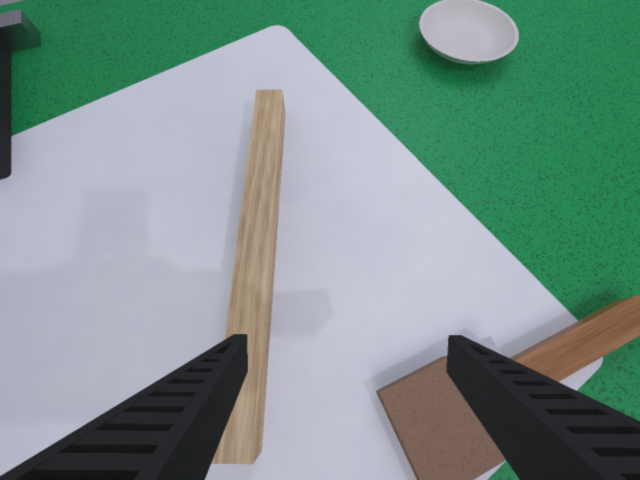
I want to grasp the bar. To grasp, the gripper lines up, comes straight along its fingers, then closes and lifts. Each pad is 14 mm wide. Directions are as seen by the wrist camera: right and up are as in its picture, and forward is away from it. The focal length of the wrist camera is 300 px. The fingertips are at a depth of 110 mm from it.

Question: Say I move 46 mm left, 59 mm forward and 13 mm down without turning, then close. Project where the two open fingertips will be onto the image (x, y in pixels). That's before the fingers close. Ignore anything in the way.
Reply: (192, 335) and (321, 336)

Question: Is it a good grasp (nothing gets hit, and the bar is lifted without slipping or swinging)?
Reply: Yes
